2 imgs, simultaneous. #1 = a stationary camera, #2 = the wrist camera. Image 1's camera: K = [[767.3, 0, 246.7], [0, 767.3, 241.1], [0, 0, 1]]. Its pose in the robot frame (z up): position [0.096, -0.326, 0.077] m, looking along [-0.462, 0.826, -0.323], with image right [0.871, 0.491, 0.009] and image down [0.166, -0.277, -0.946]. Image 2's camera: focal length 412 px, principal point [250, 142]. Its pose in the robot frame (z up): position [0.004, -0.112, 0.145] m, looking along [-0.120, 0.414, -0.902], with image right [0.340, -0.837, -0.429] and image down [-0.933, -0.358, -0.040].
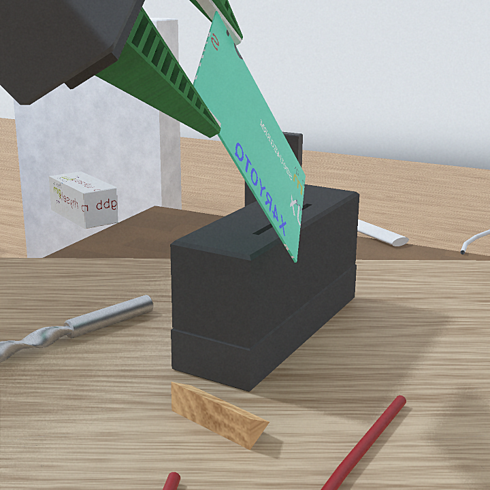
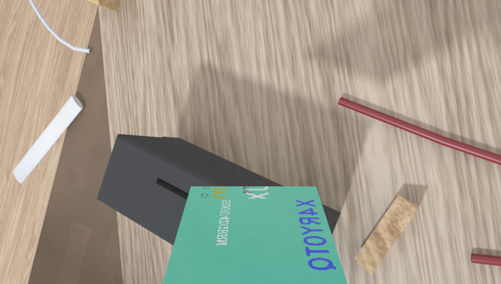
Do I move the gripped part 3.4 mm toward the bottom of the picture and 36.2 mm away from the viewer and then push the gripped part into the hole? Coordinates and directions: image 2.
No. Tilt the gripped part's back end 27° toward the top of the picture and 21° away from the viewer, pivoting on its tip. Turn it 17° clockwise, as seen from its back end. Then make that move, and guide it straight in.
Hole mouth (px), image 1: [284, 218]
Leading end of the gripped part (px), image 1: [300, 216]
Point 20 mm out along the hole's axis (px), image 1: [285, 176]
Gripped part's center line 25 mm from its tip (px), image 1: [276, 173]
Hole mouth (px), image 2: [199, 203]
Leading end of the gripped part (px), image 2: [253, 186]
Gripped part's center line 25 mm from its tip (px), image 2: [253, 217]
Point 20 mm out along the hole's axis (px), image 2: [175, 207]
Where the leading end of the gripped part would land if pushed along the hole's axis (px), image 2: [264, 185]
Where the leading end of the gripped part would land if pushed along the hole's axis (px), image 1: [299, 243]
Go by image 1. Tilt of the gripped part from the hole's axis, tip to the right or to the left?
Right
